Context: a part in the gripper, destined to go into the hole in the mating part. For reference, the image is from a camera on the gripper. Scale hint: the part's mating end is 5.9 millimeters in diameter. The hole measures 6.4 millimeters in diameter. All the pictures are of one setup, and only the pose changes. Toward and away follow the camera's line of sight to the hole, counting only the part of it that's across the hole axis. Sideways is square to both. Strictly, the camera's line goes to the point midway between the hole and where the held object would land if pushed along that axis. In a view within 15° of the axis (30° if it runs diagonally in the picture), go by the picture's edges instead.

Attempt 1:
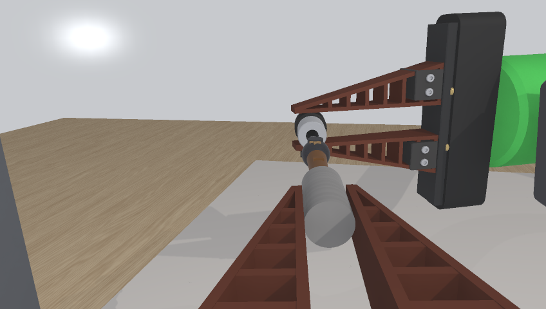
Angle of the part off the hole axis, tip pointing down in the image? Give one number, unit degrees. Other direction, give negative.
0
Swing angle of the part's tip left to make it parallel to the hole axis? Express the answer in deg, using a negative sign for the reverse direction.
0
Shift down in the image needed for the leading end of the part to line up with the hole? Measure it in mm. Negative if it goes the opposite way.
0.2
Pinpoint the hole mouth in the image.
(312, 135)
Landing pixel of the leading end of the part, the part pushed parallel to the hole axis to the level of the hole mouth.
(312, 135)

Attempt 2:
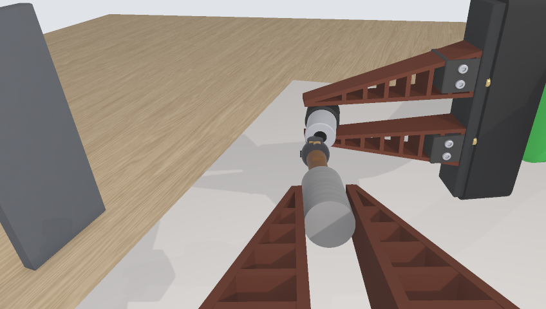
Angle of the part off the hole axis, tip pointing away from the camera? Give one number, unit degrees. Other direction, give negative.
16
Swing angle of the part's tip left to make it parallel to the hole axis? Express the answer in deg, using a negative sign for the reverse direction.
-5
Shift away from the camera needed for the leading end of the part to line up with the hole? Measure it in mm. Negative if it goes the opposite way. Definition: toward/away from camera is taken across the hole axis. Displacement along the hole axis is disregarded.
-2.5
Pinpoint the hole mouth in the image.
(320, 137)
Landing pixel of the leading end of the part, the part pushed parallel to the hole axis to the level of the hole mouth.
(312, 140)

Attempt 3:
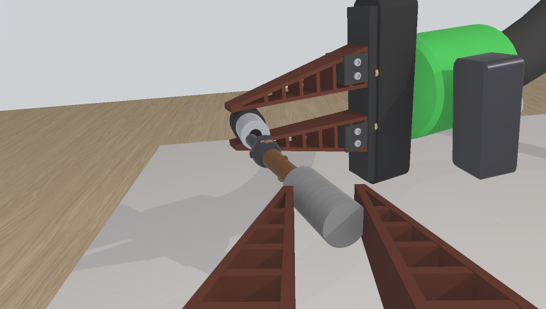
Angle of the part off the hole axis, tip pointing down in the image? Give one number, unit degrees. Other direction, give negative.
2
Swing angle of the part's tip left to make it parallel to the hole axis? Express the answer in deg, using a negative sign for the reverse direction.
-6
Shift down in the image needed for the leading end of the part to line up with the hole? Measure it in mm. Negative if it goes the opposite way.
0.4
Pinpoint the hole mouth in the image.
(255, 135)
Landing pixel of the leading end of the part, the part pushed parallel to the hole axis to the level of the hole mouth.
(248, 135)

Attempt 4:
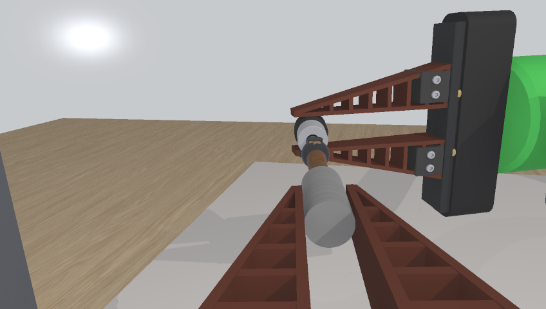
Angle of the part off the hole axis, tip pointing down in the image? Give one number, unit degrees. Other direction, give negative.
0
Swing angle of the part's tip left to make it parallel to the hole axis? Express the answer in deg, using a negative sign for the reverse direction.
0
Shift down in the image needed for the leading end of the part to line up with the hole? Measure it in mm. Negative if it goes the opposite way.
0.1
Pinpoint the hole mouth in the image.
(312, 140)
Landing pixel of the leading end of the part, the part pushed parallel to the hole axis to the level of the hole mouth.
(312, 140)

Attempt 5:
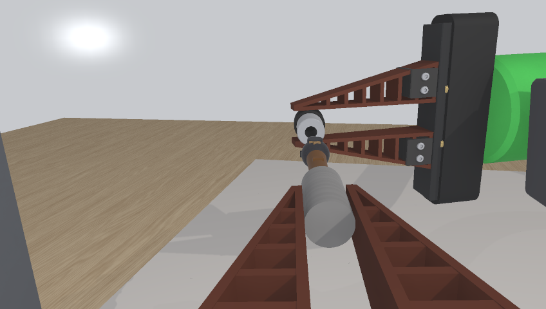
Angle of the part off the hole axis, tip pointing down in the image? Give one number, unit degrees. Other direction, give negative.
0
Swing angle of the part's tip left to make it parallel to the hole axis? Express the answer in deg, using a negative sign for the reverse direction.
0
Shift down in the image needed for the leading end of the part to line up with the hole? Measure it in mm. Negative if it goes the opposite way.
0.0
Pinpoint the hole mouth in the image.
(310, 132)
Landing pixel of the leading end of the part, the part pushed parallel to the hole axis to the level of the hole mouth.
(310, 132)

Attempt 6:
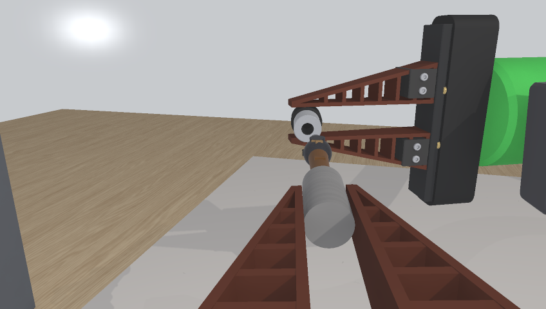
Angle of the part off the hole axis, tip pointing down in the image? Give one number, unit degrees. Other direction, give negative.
0
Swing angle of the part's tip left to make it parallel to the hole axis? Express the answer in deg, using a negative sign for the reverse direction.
1
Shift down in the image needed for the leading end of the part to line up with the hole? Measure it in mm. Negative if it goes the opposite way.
-1.0
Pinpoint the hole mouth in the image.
(307, 129)
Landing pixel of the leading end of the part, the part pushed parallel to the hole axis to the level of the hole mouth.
(313, 130)

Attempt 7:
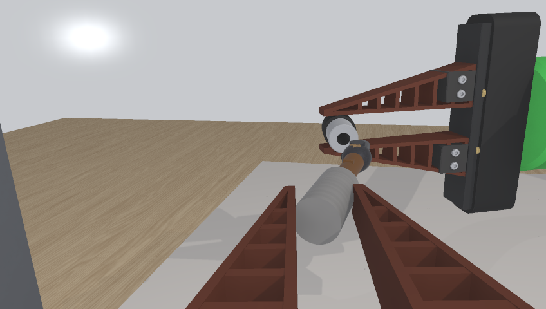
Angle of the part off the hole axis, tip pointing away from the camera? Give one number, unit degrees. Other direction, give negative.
11
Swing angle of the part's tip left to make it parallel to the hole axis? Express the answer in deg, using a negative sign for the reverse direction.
15
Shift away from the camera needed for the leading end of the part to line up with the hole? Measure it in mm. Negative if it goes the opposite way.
-5.1
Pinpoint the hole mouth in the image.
(343, 139)
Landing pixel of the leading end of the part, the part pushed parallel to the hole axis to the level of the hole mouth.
(360, 140)

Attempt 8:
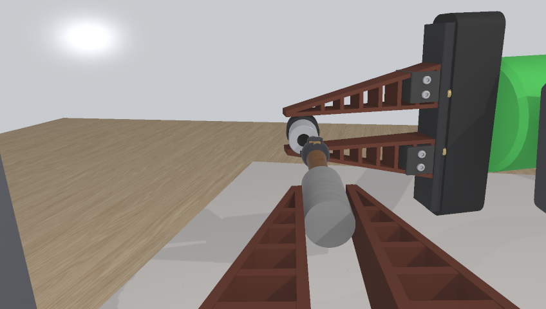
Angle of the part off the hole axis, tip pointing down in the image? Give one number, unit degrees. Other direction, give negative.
0
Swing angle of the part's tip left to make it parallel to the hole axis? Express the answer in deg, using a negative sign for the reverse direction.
0
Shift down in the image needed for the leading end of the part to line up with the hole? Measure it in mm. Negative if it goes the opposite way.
0.4
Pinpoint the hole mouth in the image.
(303, 140)
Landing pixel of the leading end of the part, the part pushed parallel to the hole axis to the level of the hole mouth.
(312, 139)
